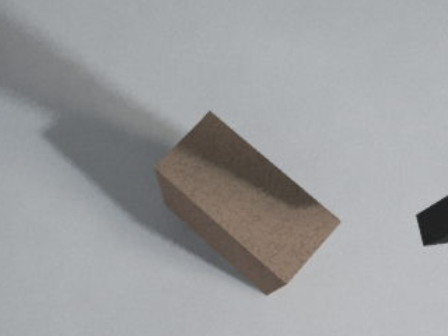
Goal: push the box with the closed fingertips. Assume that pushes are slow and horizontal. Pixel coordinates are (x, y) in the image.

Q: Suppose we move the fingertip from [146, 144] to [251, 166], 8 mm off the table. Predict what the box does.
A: It slides, and turns clockwise by about 40° (seen from above).
